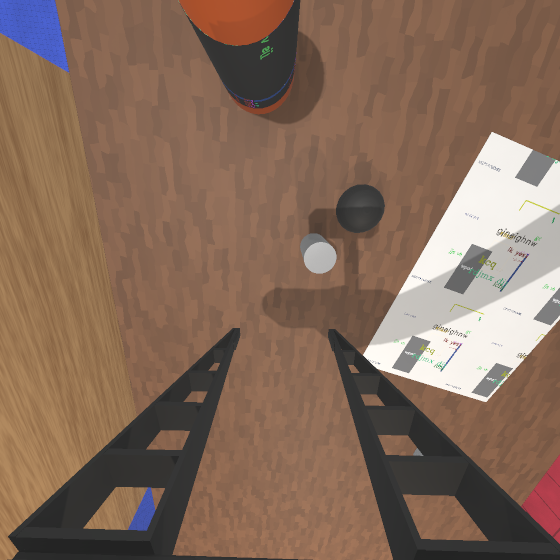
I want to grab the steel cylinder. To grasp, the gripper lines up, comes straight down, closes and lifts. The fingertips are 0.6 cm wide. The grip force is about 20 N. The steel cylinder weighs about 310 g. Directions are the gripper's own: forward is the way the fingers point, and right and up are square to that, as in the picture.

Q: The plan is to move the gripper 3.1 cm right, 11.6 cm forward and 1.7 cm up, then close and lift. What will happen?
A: A finger catches its edge, and pushes it aside.
